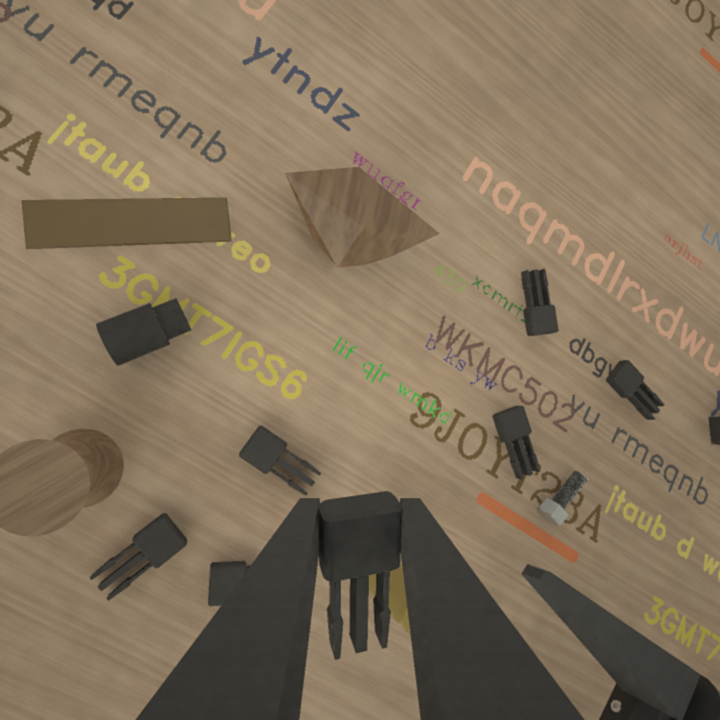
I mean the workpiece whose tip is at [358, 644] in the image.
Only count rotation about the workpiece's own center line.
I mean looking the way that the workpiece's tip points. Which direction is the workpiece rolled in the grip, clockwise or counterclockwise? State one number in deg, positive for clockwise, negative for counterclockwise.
-17

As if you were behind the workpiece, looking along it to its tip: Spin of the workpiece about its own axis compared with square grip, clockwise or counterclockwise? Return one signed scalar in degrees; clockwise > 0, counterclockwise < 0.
-17

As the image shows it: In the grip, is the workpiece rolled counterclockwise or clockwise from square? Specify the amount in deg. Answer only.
Counterclockwise, 17 degrees

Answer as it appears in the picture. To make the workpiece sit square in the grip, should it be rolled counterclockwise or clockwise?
Clockwise
